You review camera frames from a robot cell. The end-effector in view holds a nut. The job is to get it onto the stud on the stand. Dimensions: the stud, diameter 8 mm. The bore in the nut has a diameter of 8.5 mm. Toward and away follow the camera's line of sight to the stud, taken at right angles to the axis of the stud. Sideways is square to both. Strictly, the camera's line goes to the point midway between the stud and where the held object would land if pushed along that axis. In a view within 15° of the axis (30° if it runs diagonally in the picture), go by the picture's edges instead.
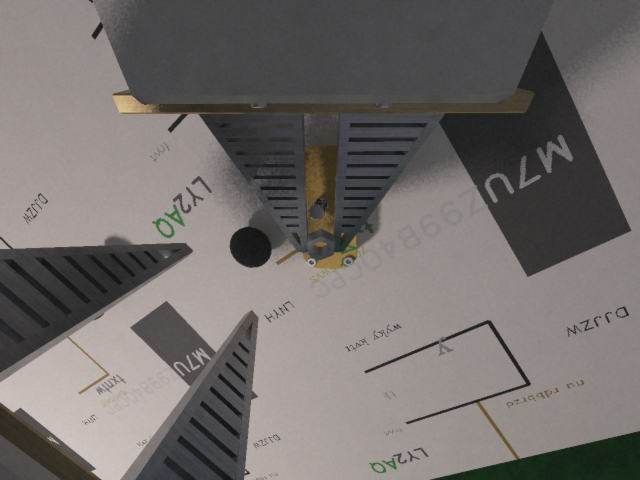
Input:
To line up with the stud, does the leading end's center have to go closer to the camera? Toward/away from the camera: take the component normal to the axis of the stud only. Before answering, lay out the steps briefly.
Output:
Leading end at (320, 240), stud at (316, 212)
Gap along the axis ≈ 3.3 mm
Pushed straight on, it lands at (321, 237)
Its miss has a component of 20.7 px farther from the camera
Scale that way ≈ 1.89 px/mm
Offset = 20.7 / 1.89 = 11.0 mm
Answer: Yes

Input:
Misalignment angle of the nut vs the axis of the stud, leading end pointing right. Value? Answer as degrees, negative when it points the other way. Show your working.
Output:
Leading end at (320, 240)
10 mm back along its center line: (321, 253)
If it were straight, that would be at (317, 247)
The difference has a component of 5.8 px right
At about 2.16 px/mm, that's 5.8 / 2.16 = 2.7 mm
Its rear end leans asin(2.7 / 10) = 16° that way, so its leading end points left
Answer: -16

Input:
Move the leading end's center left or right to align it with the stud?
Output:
Left

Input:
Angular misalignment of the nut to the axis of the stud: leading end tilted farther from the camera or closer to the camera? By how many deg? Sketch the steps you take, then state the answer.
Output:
Leading end at (320, 240)
10 mm back along its center line: (321, 253)
If it were straight, that would be at (317, 247)
The difference has a component of 4.0 px farther from the camera
At about 1.98 px/mm, that's 4.0 / 1.98 = 2.0 mm
Its rear end leans asin(2.0 / 10) = 12° that way, so its leading end points closer to the camera
Answer: 12° closer
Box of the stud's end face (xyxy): [308, 205, 324, 220]
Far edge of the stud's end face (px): (313, 219)
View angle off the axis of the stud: 17°
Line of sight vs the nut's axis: 38°
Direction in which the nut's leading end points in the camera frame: [-0.02, -0.60, 0.80]
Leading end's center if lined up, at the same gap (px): (315, 214)
